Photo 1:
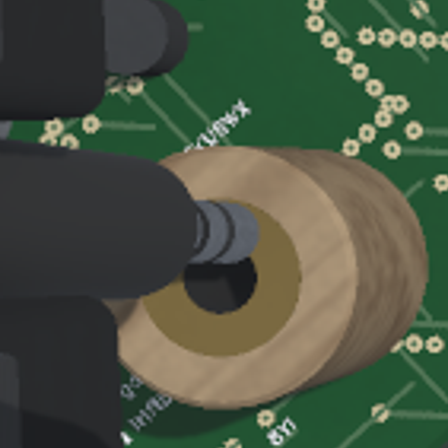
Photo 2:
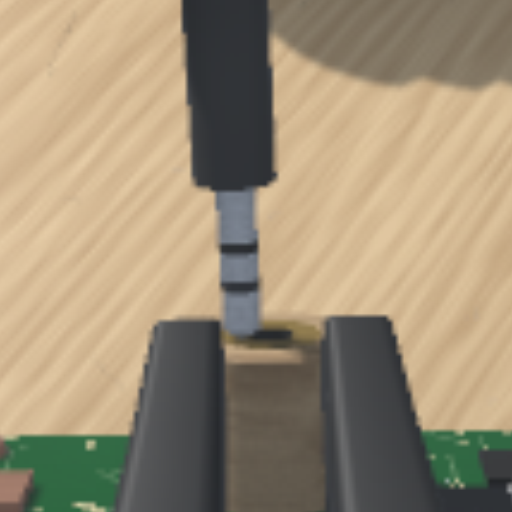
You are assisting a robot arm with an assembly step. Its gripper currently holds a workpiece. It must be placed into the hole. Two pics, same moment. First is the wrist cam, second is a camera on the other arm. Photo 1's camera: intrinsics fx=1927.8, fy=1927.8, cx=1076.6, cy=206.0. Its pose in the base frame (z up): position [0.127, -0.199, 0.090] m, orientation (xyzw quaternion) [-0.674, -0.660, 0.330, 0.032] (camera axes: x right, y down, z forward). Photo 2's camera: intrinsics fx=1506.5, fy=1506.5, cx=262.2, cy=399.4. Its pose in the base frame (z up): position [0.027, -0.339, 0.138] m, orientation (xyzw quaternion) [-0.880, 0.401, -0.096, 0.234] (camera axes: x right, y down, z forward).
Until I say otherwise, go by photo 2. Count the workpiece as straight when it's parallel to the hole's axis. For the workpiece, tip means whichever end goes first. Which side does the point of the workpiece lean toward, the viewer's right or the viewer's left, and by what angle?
The viewer's right, 1.8°
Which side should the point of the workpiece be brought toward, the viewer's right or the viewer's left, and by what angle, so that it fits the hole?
The viewer's left, 1.8°
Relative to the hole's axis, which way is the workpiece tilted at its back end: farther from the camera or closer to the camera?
Closer
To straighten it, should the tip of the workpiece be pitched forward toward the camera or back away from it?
The tip should be pitched forward toward the camera.
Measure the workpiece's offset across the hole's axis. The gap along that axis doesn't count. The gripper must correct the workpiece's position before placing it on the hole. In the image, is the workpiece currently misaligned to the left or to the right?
To the left
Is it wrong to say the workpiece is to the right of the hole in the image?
Yes
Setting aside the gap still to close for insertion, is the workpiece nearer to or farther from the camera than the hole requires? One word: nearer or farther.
nearer
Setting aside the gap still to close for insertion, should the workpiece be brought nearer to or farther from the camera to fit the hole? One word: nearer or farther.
farther
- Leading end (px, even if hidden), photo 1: (232, 233)
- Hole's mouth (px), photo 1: (220, 277)
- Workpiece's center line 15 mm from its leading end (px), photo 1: (116, 226)
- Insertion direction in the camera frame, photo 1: [-0.05, -0.02, 1.00]
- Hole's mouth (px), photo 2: (270, 334)
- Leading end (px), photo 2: (243, 332)
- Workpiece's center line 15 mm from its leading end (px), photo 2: (234, 169)
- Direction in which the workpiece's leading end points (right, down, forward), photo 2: [0.05, 0.93, 0.37]
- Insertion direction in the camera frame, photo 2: [0.02, 0.94, 0.33]
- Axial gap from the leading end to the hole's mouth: 0.7 mm
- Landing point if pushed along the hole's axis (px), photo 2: (243, 338)
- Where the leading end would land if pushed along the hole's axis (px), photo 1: (236, 232)
